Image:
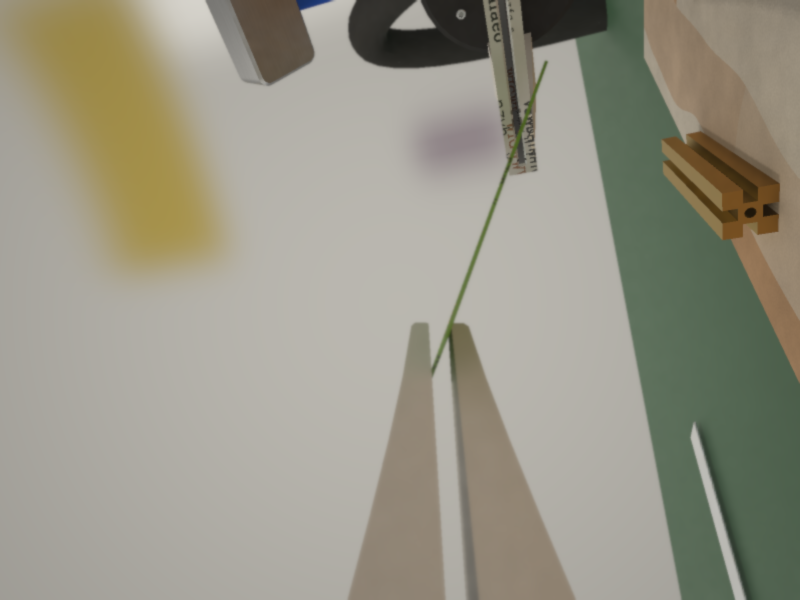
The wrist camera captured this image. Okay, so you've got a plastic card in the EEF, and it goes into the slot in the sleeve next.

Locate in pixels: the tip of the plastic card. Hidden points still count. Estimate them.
(519, 134)
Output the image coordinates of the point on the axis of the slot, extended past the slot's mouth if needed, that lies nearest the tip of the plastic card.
(514, 105)
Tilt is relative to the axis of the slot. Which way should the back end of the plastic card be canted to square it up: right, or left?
It should be canted right.
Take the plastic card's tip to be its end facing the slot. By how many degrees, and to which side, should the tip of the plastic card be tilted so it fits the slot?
19.2° to the left
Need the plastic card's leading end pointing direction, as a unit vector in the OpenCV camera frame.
[0.35, -0.82, 0.45]
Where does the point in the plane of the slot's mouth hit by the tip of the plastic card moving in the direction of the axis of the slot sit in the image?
(517, 119)
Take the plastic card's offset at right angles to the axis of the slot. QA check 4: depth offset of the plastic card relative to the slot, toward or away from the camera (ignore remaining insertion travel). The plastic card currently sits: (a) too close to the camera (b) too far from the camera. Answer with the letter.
b
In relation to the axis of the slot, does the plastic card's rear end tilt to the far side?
Yes
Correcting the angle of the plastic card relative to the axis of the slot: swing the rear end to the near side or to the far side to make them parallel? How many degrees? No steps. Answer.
Near side, 6.1°
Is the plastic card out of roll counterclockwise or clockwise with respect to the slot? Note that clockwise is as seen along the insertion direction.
Clockwise
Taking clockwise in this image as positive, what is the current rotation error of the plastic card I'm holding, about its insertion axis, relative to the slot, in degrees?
+22.6°
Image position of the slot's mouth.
(512, 90)
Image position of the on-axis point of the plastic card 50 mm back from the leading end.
(472, 262)
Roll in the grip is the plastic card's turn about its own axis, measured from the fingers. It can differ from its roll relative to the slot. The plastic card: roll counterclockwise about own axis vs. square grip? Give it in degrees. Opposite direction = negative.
-3.3
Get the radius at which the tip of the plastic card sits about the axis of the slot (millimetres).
10.2 mm
